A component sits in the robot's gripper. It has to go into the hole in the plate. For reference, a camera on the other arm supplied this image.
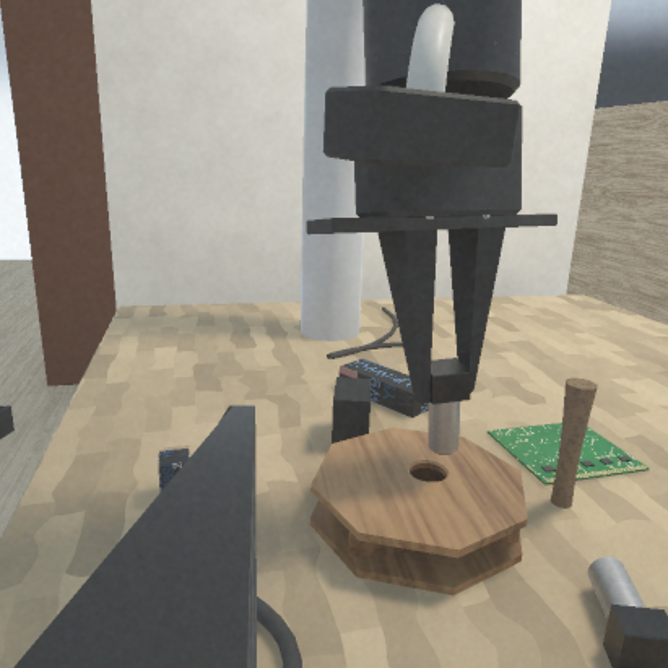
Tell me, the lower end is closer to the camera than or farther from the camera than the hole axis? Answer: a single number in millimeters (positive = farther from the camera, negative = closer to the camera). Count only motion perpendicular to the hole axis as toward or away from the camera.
3.5

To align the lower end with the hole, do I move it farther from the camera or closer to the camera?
closer
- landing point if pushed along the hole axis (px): [441, 469]
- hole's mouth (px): [428, 470]
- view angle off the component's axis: 58°
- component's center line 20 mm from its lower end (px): [444, 415]
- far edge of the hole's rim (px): [429, 461]

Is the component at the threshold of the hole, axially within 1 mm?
no
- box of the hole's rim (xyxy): [409, 461, 446, 480]

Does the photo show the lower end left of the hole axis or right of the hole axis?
right

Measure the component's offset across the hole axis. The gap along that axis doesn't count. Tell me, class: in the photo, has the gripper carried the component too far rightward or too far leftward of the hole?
It has carried it too far rightward.
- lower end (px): [443, 449]
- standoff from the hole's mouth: 11.7 mm
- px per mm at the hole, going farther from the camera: 1.0

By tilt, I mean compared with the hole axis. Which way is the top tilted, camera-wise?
Toward the camera.

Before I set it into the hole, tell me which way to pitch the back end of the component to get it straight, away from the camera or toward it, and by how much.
Away from the camera by 4°
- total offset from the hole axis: 7.7 mm
